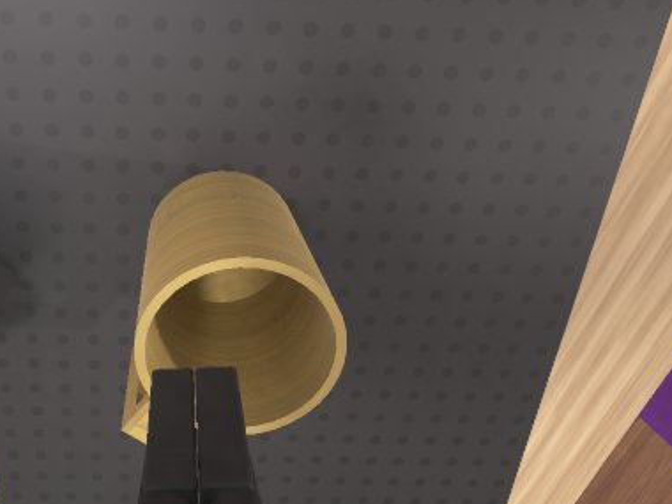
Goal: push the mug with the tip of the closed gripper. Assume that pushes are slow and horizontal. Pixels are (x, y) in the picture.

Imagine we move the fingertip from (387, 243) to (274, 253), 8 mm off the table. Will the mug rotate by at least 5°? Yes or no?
No
